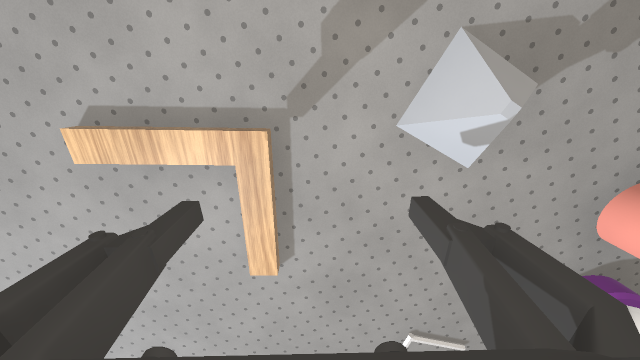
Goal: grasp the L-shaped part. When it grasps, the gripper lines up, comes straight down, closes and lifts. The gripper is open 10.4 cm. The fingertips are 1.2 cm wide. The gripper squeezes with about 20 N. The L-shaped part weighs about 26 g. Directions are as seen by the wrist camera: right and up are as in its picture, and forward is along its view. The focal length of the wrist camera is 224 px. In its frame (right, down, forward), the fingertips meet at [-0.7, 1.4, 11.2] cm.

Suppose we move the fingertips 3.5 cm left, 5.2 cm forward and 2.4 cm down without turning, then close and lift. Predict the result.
It's held firmly, and lifts cleanly.

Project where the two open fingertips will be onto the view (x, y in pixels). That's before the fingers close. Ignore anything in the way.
[191, 233] and [334, 230]
